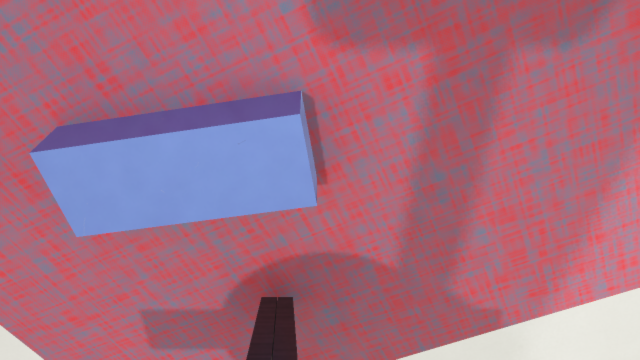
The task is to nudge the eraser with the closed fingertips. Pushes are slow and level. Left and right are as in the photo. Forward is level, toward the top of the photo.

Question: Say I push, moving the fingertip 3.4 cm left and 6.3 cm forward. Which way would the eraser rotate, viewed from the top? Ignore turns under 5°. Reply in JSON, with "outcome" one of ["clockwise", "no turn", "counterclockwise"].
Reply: {"outcome": "clockwise"}
